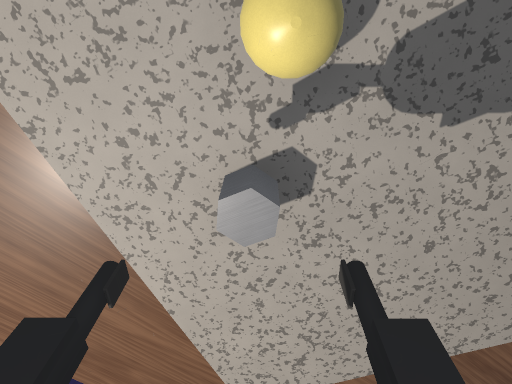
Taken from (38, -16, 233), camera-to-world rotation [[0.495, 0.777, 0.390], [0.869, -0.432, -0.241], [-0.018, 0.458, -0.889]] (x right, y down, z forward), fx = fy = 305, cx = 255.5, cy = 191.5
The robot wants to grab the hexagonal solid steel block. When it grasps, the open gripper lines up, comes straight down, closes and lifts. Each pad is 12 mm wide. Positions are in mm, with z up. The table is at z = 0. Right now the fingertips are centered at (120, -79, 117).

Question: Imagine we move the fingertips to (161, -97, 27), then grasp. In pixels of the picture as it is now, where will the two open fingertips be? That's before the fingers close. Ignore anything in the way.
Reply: (186, 235) and (313, 235)

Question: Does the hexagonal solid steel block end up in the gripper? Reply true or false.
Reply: false
